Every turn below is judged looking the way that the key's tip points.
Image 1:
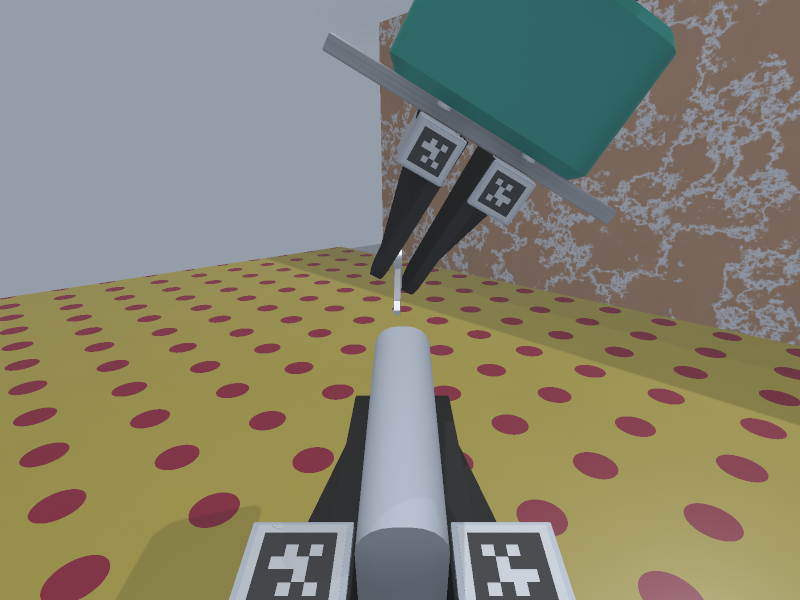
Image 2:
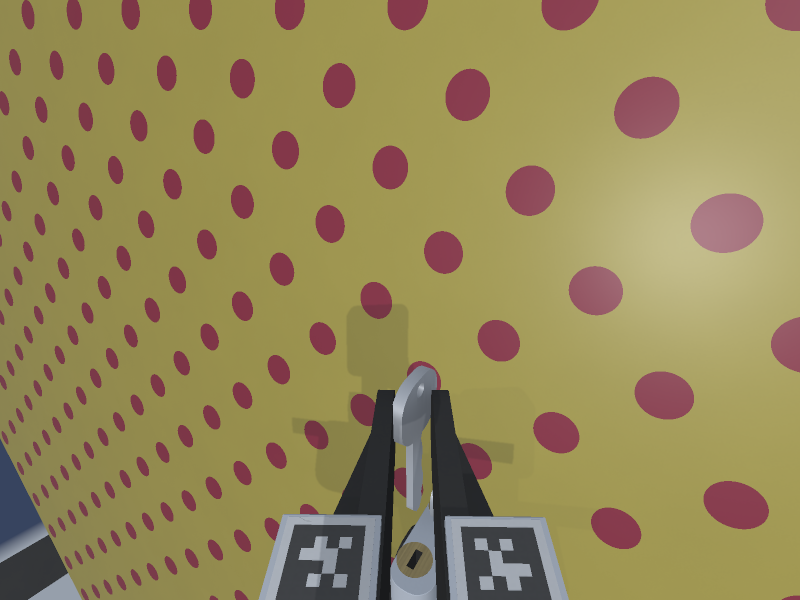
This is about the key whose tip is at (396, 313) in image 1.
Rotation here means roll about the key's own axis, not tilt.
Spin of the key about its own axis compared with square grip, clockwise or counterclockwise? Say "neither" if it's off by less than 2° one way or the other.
clockwise

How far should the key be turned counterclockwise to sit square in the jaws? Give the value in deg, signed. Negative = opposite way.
29.5
